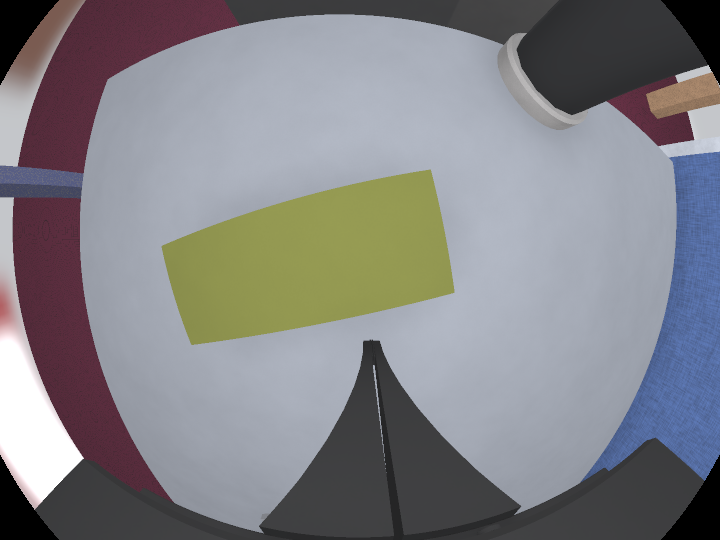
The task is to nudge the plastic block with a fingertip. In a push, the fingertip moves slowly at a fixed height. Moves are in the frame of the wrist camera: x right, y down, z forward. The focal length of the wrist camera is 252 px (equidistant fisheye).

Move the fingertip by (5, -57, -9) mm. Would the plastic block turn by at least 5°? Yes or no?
Yes

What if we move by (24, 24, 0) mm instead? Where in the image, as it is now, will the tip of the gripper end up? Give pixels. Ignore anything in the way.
(408, 377)
